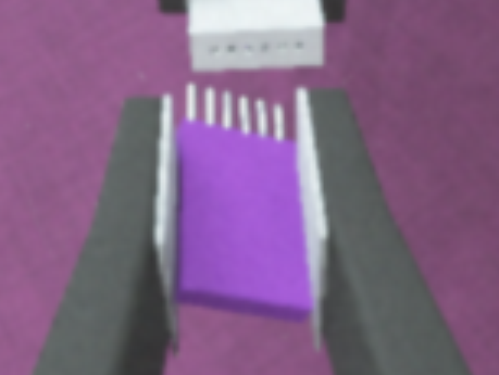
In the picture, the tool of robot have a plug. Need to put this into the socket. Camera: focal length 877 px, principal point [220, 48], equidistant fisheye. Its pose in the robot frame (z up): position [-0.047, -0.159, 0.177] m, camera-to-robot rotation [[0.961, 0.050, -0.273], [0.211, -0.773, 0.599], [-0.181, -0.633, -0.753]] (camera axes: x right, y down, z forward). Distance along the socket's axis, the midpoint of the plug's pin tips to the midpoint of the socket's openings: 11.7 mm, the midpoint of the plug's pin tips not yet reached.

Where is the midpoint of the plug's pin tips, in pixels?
[236, 97]
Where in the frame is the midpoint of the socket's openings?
[257, 48]
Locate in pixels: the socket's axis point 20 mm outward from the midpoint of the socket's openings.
[264, 136]
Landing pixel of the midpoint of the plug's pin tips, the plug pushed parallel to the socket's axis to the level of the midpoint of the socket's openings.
[233, 49]
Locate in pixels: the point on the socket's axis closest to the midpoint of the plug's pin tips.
[261, 96]
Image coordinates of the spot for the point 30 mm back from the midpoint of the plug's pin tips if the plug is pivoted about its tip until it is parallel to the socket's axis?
[243, 260]
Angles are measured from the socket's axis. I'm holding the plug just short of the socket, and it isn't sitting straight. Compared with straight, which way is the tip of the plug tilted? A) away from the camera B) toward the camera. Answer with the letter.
B
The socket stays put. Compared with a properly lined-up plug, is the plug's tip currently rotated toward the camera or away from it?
The tip is rotated 5.9° toward the camera.
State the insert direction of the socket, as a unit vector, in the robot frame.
[-0.27, 0.93, -0.24]
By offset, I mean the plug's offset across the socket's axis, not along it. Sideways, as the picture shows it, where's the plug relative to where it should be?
Too far left
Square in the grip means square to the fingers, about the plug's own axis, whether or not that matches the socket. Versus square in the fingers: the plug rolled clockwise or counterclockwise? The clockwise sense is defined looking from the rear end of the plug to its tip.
clockwise
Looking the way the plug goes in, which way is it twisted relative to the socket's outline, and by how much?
Clockwise, 21.6°
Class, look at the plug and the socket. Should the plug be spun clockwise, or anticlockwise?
anticlockwise
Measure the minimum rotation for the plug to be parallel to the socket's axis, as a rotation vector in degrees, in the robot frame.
[-6, -1, 1]
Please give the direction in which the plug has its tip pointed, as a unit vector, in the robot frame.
[-0.25, 0.96, -0.15]
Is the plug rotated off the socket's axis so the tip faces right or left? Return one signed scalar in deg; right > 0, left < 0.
0.4
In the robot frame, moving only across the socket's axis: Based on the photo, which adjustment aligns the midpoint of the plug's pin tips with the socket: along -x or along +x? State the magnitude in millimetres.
+x, 3 mm
